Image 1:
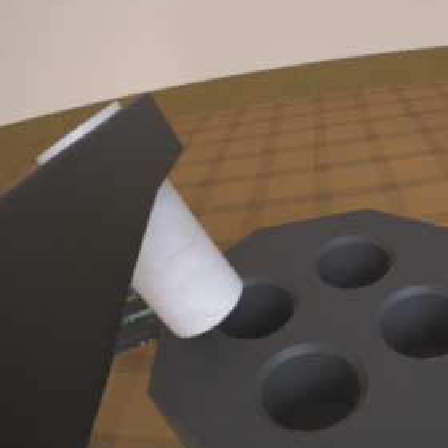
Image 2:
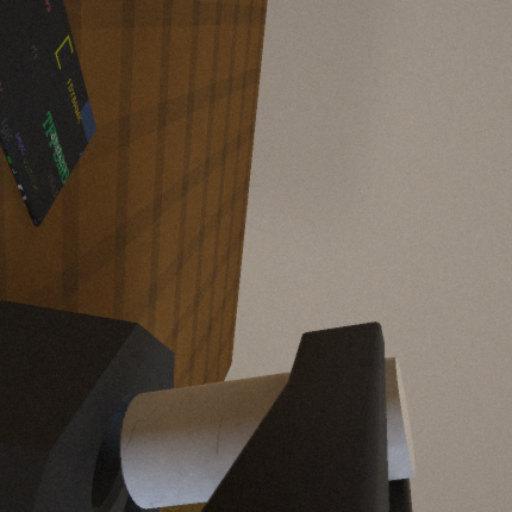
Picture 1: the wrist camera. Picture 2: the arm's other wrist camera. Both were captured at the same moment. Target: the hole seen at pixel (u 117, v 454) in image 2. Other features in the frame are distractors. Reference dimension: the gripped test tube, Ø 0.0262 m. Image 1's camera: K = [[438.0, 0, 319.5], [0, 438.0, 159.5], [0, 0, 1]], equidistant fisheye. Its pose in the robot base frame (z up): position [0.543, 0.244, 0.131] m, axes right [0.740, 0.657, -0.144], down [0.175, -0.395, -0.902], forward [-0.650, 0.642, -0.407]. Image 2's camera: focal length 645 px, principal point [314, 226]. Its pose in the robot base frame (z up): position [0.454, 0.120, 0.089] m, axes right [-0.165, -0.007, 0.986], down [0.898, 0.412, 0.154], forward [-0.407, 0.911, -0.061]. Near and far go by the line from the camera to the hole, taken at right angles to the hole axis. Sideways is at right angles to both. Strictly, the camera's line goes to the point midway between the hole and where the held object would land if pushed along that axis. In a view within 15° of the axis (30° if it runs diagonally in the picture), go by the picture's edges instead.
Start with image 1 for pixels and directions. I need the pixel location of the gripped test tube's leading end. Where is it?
[207, 306]
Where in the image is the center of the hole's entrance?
[253, 306]
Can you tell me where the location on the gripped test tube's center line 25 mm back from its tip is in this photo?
[157, 244]
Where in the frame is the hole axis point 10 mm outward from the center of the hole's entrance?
[245, 282]
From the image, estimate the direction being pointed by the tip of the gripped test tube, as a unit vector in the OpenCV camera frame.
[0.46, 0.81, 0.35]
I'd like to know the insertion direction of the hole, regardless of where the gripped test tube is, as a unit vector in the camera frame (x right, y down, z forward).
[0.14, 0.90, 0.41]
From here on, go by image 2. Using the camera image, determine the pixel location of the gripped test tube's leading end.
[142, 449]
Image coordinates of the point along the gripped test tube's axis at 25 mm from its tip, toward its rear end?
[242, 436]
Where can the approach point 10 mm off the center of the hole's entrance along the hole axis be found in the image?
[154, 461]
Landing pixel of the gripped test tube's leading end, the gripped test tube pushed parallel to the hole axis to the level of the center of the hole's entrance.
[102, 442]
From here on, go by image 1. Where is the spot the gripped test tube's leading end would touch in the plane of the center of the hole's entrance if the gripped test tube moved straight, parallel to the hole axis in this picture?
[216, 328]
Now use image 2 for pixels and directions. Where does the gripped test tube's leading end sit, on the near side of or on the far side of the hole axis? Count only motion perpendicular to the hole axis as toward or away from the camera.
near side
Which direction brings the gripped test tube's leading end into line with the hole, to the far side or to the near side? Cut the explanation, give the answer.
far side
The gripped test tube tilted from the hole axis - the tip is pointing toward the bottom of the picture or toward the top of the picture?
down
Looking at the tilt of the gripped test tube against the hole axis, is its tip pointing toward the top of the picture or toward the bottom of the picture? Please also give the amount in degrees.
15° down
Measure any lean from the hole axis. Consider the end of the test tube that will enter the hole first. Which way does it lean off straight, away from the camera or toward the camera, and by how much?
Away from the camera, 12°
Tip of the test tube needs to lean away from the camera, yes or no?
No
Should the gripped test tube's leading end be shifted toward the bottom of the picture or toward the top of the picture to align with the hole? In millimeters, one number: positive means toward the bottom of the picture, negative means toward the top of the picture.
2.1
